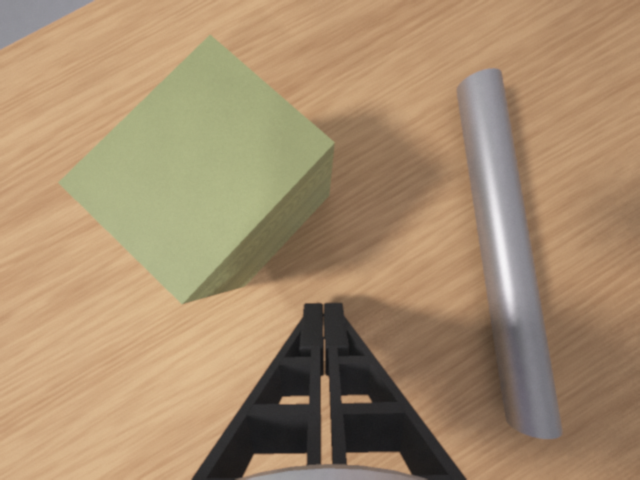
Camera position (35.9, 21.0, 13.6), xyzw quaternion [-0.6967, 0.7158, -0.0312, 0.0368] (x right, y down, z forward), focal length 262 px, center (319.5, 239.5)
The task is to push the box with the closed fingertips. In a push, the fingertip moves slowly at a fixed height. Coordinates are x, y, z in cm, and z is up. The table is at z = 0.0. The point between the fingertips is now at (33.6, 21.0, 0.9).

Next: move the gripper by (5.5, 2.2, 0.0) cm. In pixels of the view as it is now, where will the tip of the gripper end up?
(274, 203)

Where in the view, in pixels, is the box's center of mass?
(231, 190)

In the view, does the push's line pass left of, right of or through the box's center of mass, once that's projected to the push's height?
Right of it

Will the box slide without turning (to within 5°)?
No
